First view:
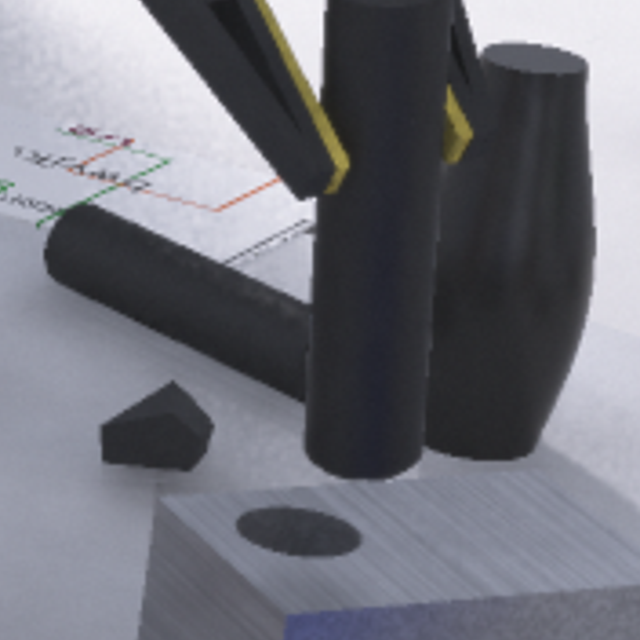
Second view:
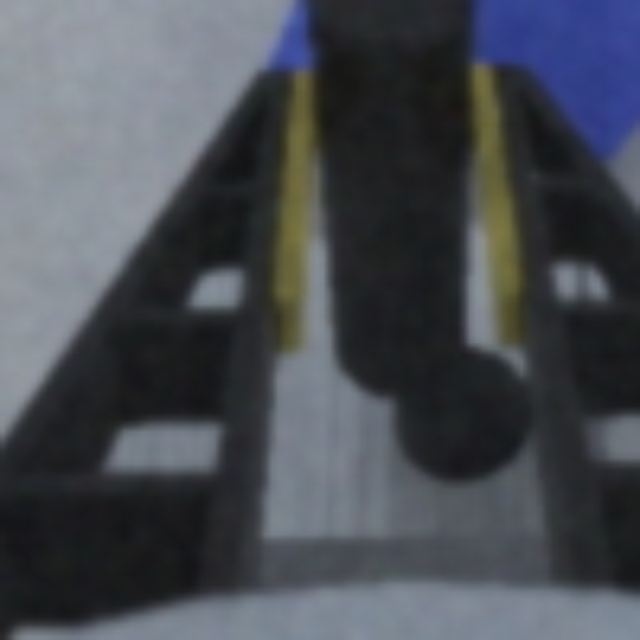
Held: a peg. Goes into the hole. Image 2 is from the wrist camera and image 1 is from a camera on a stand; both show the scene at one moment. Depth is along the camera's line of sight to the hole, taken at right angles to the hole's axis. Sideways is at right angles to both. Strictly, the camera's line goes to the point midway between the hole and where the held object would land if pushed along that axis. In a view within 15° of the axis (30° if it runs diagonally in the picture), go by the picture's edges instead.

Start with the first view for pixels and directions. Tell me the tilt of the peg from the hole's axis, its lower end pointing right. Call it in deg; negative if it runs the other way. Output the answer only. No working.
5

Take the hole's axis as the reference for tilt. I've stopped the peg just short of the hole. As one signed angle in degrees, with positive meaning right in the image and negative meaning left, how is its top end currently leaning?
-5°

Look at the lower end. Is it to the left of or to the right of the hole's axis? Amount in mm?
6.1 mm right

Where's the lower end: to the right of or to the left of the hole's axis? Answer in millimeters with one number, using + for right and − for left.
6.1

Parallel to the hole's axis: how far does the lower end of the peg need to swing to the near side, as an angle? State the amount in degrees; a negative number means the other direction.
9

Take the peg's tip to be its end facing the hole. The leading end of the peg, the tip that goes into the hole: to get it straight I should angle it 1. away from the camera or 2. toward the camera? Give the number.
2
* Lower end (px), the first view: (362, 455)
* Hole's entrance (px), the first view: (298, 532)
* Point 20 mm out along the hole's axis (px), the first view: (322, 375)
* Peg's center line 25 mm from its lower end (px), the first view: (373, 267)
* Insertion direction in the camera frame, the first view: [-0.07, 0.89, 0.44]
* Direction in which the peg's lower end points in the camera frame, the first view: [0.05, 0.82, 0.57]
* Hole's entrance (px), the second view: (461, 413)
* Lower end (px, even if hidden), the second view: (399, 343)
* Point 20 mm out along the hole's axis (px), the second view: (432, 340)
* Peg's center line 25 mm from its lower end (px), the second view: (396, 217)
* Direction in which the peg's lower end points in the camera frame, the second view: [0.03, 0.66, 0.75]
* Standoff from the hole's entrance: 11.0 mm
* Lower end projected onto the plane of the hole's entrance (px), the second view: (417, 382)
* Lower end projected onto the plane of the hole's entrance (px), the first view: (349, 541)

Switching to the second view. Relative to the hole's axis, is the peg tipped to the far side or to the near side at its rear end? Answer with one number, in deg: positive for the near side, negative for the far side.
-1
